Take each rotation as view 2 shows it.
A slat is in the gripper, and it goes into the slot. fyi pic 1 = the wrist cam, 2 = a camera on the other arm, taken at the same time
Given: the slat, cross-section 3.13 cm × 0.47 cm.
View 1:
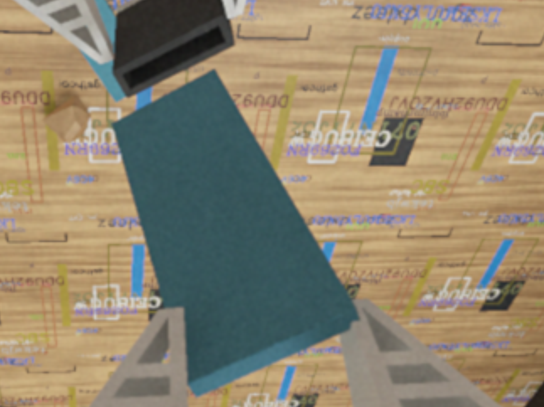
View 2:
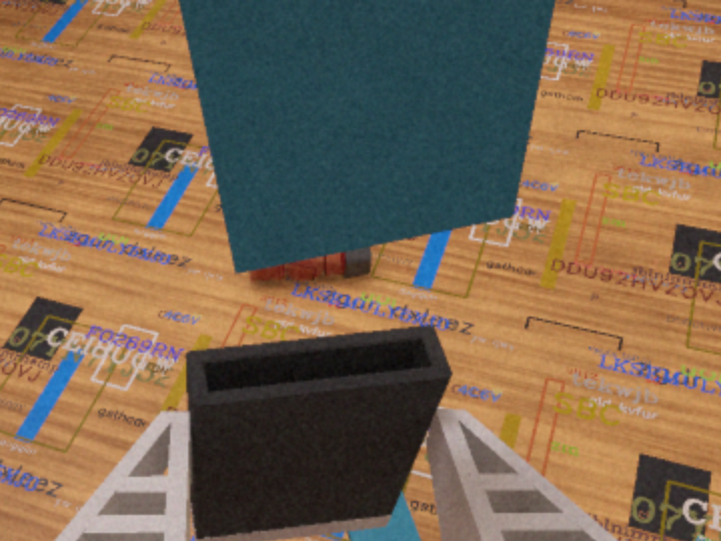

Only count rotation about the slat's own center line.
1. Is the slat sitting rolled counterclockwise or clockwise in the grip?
counterclockwise

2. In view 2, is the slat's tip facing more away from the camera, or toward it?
away
